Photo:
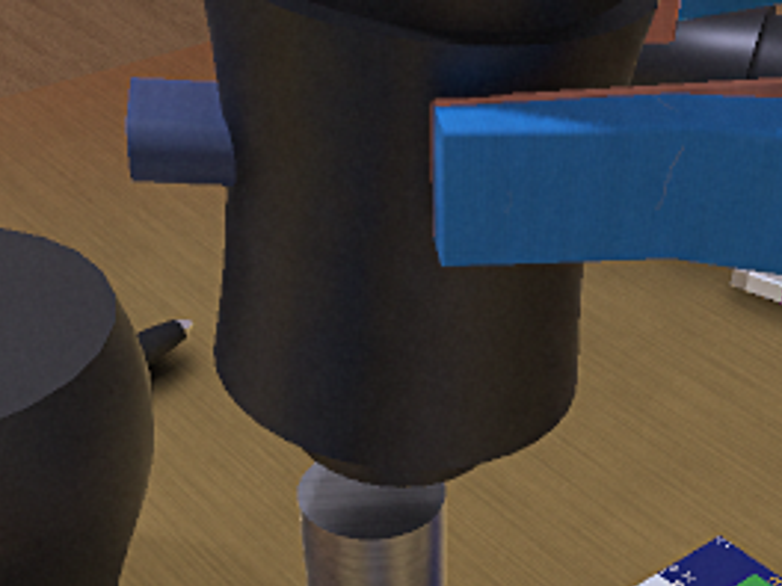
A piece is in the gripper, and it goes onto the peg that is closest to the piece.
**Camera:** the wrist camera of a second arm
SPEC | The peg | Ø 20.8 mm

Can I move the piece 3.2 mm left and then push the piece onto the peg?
No. Tilt the piece's upper end 5° left, pivoting on its leading end. Then make that move, and slide it straight on.
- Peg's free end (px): (371, 490)
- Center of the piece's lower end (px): (392, 422)
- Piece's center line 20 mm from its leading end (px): (403, 285)
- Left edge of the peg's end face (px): (297, 492)
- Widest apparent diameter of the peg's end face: 148 px
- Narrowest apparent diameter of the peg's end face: 94 px
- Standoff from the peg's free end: 11.2 mm
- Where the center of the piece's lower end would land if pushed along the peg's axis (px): (394, 489)
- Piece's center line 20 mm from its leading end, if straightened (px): (388, 283)
